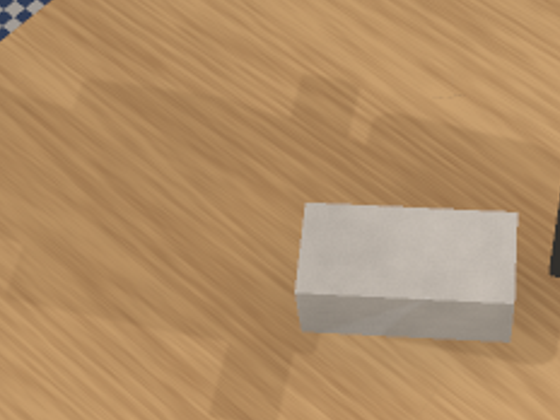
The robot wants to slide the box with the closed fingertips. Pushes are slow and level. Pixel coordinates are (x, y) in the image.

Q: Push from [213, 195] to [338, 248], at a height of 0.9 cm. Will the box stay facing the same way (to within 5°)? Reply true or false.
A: true
